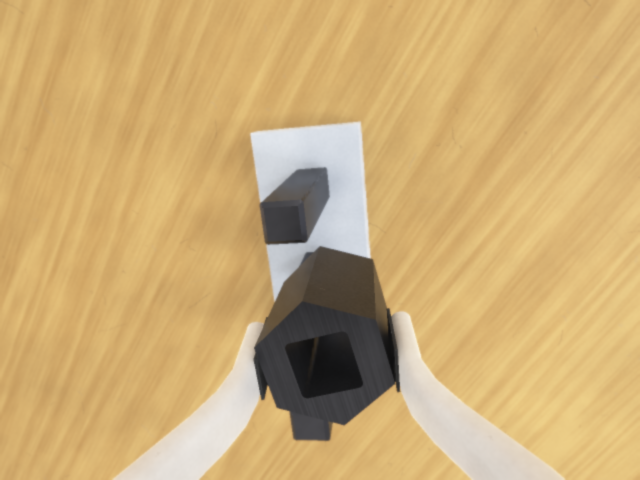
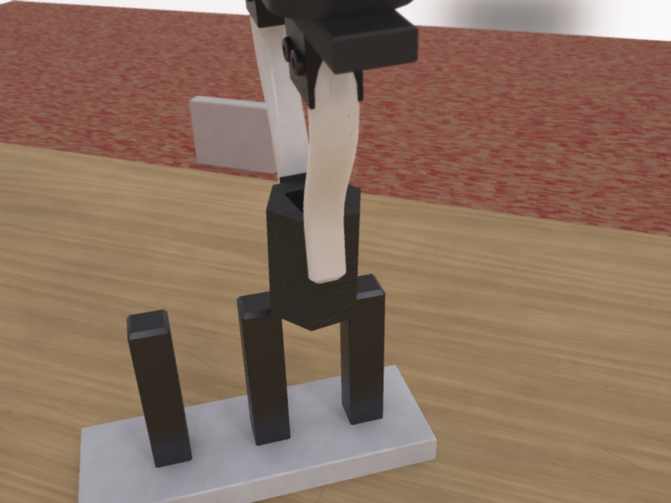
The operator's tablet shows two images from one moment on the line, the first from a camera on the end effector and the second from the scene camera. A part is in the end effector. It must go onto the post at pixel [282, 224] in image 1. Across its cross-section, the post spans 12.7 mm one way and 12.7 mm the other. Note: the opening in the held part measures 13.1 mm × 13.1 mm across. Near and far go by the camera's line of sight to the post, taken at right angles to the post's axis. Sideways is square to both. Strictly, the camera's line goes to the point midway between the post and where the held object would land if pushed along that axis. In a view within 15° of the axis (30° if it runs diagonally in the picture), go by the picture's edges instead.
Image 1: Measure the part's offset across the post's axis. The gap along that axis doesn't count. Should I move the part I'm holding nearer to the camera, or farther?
I should move it nearer.
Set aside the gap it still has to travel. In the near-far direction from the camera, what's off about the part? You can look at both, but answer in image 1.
It's too far from the camera.
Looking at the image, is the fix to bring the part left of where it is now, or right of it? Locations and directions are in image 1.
The fix is to bring it left.
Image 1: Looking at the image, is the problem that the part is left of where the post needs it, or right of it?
It's right of it.
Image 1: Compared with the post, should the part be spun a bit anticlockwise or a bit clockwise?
clockwise
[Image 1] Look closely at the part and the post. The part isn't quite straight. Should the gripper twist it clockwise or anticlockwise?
clockwise
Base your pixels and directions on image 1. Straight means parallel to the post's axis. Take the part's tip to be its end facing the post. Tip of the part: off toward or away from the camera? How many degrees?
Away, 2°
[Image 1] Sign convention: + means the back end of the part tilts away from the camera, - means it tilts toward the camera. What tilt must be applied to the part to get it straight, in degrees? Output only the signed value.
+2
